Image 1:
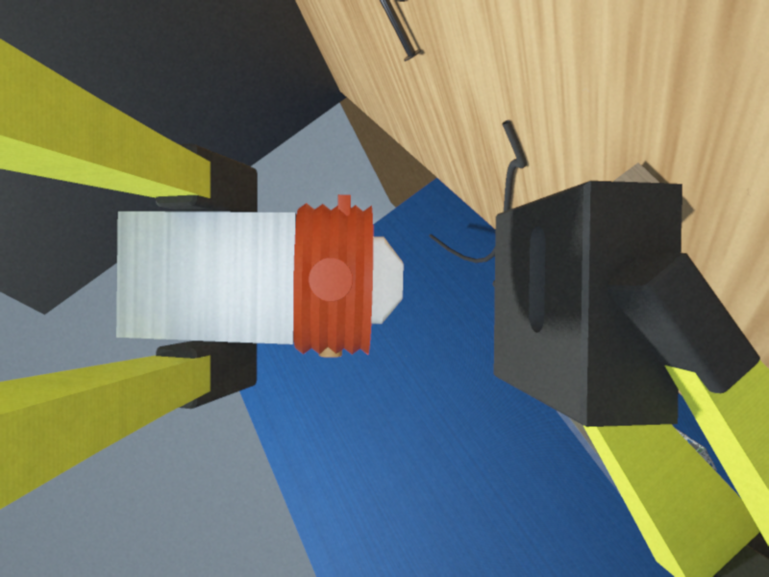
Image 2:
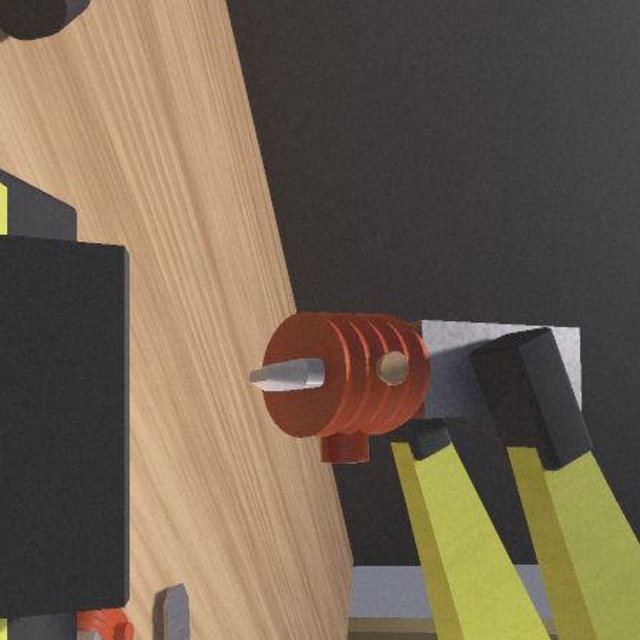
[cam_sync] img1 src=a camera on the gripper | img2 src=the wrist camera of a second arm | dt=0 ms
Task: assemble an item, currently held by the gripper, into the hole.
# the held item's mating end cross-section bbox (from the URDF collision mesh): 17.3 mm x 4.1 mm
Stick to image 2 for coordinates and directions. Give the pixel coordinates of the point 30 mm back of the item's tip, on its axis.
(427, 374)
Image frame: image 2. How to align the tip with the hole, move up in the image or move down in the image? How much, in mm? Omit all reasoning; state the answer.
Down, 10.7 mm
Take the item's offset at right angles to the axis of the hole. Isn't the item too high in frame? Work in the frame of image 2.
Yes
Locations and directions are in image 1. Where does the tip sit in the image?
(402, 281)
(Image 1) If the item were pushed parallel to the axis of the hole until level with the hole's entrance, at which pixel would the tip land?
(514, 281)
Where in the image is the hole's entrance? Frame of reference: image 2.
(97, 449)
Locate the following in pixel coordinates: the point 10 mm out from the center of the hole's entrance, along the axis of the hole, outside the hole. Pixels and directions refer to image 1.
(484, 278)
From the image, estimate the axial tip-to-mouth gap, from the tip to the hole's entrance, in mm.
23.4 mm
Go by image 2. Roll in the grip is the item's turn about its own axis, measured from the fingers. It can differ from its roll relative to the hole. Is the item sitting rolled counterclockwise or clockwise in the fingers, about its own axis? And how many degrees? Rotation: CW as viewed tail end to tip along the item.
0 deg
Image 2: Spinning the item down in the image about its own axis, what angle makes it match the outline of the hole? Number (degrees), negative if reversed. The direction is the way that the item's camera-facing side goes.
0
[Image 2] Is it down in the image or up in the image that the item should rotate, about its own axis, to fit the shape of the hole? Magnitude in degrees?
0 deg
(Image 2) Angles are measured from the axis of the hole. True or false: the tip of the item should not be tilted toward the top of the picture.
False
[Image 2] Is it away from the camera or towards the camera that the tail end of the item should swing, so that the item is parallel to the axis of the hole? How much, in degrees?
Towards, 1 deg
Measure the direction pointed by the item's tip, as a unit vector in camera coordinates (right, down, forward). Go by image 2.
[-0.92, 0.03, -0.38]
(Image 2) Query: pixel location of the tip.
(258, 375)
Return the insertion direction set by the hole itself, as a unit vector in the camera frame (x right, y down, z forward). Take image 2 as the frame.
[-0.93, 0.00, -0.37]
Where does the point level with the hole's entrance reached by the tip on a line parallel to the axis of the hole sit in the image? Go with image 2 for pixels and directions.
(98, 371)
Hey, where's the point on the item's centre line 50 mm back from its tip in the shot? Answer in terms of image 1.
(141, 274)
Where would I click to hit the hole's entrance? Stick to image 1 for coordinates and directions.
(536, 279)
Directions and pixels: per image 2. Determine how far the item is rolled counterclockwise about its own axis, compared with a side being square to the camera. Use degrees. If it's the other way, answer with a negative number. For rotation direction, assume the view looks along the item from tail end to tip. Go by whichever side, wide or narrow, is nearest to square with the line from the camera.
-4
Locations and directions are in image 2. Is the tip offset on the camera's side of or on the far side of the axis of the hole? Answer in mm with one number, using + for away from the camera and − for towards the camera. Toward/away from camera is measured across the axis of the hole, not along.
-0.3
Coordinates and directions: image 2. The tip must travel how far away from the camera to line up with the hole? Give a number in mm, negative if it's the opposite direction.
0.3
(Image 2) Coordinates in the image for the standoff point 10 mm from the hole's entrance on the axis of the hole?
(169, 448)
